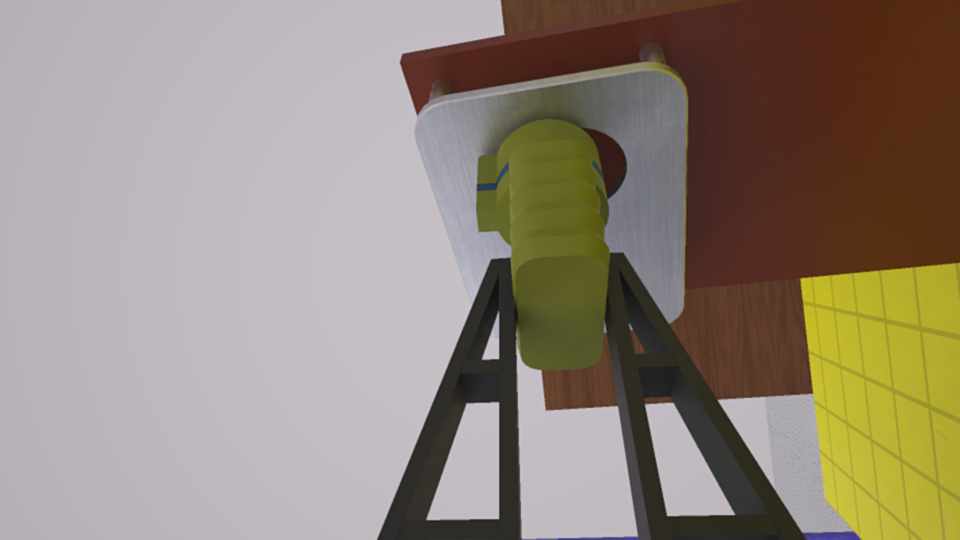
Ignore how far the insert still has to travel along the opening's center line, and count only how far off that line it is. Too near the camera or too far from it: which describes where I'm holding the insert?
Too near the camera.
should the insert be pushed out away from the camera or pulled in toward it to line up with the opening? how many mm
pushed out away from the camera, 3.8 mm
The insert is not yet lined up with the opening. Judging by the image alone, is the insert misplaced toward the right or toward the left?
Toward the left
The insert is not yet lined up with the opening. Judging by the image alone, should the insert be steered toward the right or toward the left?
Toward the right
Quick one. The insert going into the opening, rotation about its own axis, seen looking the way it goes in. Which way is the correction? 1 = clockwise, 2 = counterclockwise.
2
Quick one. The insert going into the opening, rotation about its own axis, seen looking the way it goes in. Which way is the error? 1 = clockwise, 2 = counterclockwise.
1
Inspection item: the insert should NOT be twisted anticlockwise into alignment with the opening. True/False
False
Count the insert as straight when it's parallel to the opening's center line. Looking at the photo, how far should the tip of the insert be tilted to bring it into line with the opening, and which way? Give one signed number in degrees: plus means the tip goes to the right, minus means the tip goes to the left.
2°
